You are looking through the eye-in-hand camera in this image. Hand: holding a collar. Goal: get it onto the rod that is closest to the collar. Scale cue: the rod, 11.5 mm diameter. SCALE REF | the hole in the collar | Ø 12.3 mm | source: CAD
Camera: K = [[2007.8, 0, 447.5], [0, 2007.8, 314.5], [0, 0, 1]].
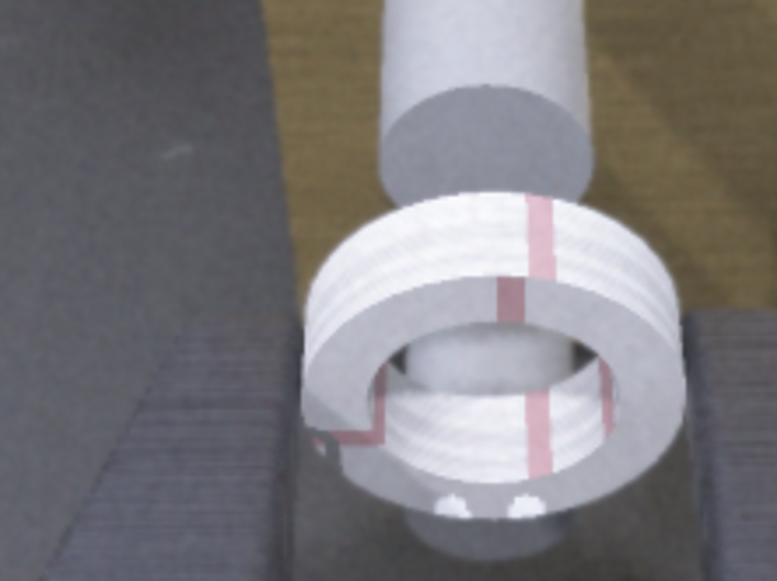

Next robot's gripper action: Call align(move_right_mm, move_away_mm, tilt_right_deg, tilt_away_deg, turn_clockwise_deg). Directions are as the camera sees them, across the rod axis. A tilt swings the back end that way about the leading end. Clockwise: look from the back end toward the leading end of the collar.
align(-0.1, 0.1, 0, 0, 0)
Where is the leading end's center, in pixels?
(491, 319)
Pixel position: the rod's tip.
(485, 165)
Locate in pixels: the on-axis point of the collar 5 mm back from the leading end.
(493, 397)
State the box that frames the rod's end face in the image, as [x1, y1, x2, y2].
[379, 85, 592, 239]
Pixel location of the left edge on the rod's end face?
(379, 167)
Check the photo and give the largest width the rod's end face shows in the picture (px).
213 px
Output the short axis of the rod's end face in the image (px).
153 px
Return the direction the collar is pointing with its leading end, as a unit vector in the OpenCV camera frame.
[0.00, -0.75, 0.66]
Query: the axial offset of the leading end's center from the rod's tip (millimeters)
11.2 mm
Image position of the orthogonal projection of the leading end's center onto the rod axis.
(488, 321)
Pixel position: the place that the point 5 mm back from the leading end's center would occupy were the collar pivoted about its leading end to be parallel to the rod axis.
(493, 397)
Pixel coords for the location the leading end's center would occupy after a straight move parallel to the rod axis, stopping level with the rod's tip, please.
(488, 164)
